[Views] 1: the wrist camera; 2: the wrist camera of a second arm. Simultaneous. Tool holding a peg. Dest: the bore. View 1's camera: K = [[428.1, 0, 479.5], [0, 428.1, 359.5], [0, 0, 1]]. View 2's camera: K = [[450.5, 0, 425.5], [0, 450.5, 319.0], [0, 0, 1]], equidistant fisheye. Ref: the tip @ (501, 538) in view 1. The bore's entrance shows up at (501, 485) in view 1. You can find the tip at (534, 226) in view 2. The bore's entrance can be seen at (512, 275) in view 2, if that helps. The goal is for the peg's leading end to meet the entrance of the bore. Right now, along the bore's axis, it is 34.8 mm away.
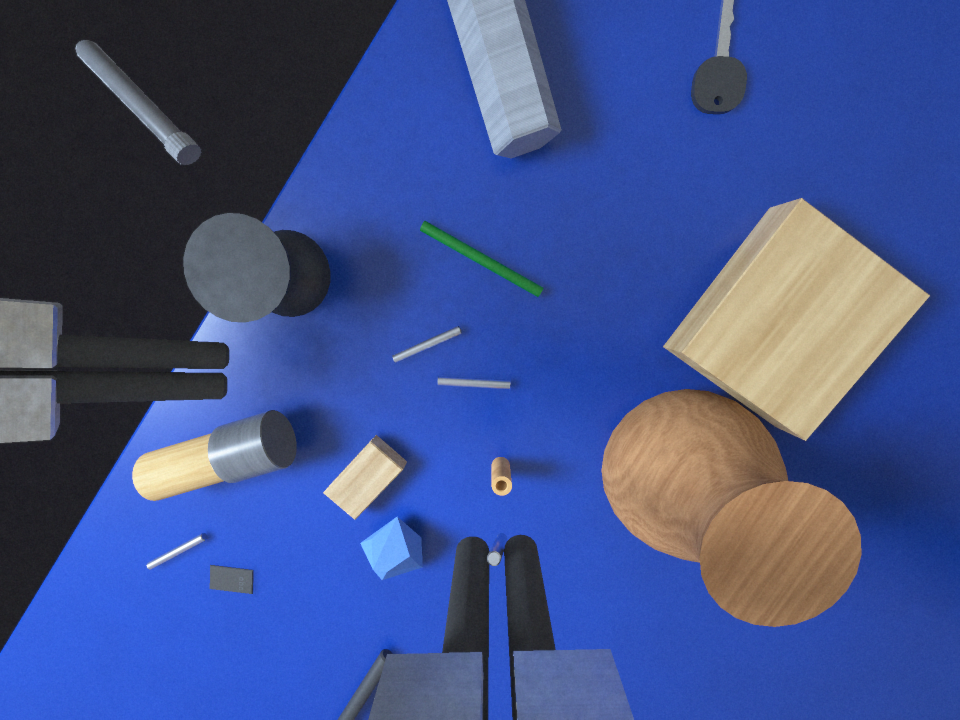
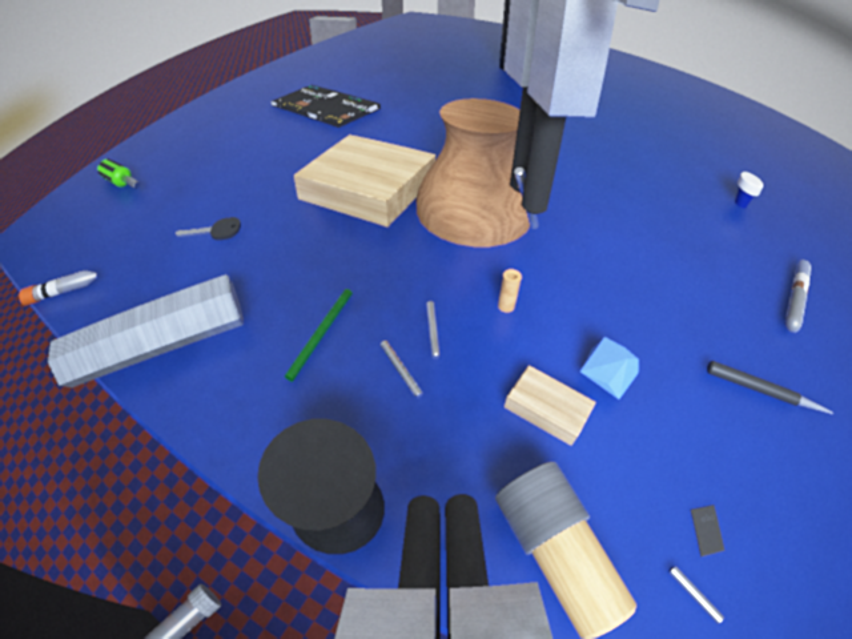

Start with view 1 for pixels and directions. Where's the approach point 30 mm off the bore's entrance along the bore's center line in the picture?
(503, 518)
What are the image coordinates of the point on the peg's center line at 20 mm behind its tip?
(498, 548)
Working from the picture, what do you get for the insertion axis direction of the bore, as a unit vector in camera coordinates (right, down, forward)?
[0.03, -0.15, 0.99]
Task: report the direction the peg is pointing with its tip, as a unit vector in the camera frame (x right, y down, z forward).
[0.12, 0.24, 0.96]
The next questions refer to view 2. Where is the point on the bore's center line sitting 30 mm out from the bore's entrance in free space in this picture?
(521, 233)
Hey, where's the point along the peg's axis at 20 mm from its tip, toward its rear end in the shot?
(526, 198)
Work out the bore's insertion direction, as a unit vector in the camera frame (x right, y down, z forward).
[-0.01, 0.65, 0.76]
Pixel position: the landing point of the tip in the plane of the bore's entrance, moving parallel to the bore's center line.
(523, 275)
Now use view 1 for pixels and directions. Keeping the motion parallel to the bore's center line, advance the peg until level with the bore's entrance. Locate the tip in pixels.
(500, 498)
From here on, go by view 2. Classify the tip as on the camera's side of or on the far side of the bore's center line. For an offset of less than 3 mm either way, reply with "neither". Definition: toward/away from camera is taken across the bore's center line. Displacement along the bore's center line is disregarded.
neither
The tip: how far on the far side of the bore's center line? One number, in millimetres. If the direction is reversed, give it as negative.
1.8
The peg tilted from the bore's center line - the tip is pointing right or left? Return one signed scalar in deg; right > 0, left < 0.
18
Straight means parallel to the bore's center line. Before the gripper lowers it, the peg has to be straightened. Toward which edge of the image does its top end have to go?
Right
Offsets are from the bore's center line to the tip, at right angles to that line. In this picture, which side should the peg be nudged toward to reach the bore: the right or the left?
It should be nudged toward the left.
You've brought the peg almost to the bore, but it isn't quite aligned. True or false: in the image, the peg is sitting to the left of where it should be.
False
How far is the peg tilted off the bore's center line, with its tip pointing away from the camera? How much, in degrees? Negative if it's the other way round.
14
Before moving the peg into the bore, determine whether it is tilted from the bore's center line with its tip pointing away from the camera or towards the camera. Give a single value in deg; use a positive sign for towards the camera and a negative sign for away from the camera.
-14
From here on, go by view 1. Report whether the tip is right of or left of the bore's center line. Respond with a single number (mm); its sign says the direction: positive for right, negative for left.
-1.1
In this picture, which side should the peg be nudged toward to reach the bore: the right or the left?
It should be nudged toward the right.
